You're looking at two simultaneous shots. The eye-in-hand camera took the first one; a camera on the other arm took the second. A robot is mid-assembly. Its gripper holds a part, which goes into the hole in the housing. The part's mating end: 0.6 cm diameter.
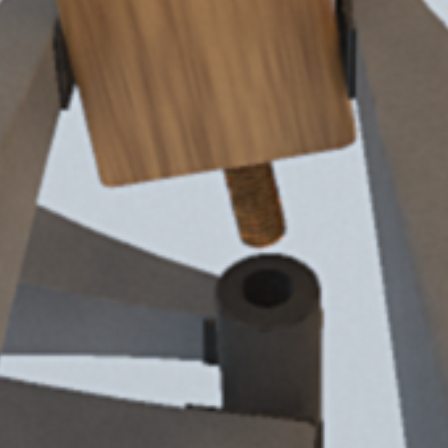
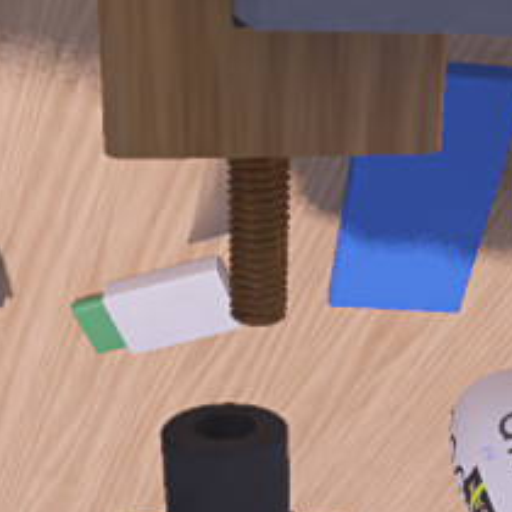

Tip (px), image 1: [263, 232]
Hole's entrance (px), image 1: [267, 287]
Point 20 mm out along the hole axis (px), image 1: [262, 158]
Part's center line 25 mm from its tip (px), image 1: [221, 57]
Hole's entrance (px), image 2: [224, 426]
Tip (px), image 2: [258, 314]
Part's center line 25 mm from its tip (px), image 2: [259, 52]
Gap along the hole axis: 1.22 cm
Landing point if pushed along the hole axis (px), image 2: [260, 424]
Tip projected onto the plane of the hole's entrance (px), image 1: [266, 310]

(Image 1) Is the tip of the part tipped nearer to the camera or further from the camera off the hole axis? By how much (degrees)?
Further, 0.4°

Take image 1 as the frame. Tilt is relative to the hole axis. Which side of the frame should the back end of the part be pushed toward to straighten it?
Right

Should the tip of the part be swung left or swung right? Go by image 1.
It should be swung left.

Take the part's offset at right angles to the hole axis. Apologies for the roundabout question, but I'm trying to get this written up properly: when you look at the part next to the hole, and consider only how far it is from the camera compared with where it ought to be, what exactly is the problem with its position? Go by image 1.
It's too close to the camera

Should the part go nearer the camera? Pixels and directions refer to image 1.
No
